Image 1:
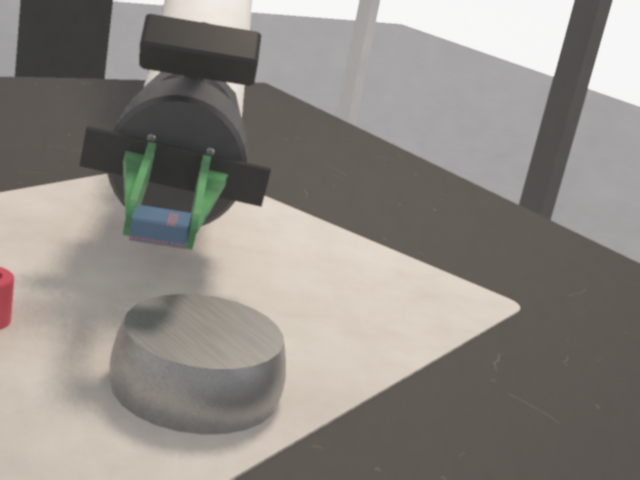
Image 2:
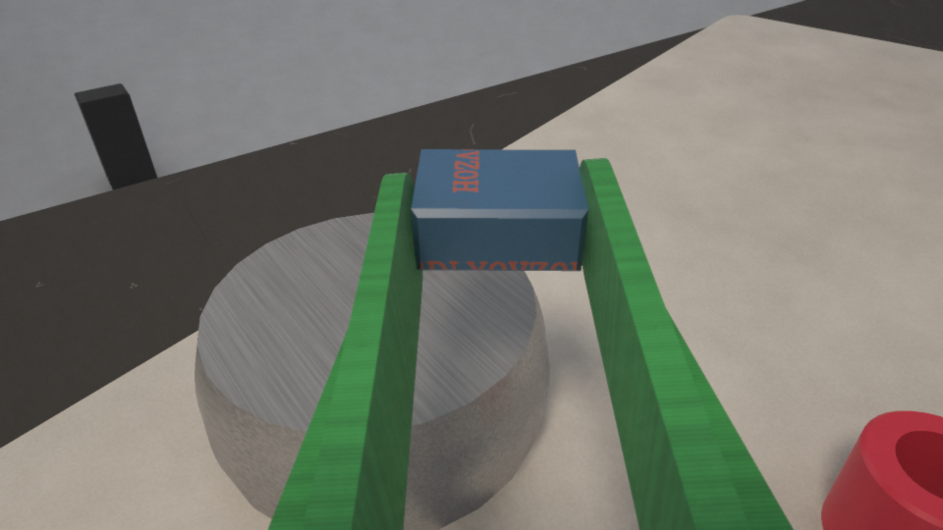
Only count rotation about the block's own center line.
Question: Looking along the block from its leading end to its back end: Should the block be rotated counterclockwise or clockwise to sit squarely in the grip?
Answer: clockwise
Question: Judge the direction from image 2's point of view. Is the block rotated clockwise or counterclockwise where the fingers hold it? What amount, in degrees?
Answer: 4.2 degrees clockwise
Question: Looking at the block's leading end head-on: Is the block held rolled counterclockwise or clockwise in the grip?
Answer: counterclockwise
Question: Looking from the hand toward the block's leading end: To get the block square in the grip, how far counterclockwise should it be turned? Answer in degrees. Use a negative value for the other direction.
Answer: 4.2
